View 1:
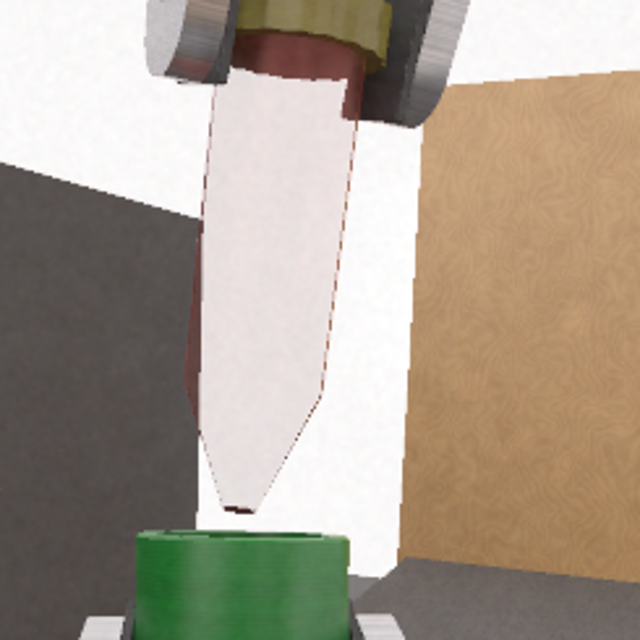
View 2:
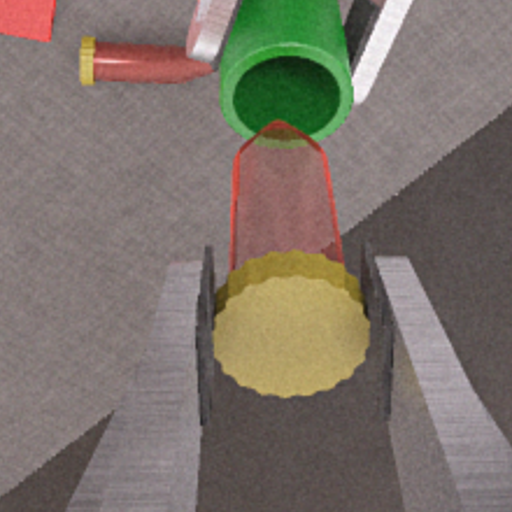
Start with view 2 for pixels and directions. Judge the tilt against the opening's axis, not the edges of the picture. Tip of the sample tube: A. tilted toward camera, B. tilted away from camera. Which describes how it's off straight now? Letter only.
B
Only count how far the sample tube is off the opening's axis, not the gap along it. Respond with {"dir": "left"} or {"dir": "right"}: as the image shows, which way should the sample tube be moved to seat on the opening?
{"dir": "right"}
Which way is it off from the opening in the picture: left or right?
Left
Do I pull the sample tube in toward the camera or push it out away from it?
Pull it in toward the camera, 5.5 mm.
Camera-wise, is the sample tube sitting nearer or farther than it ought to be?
farther
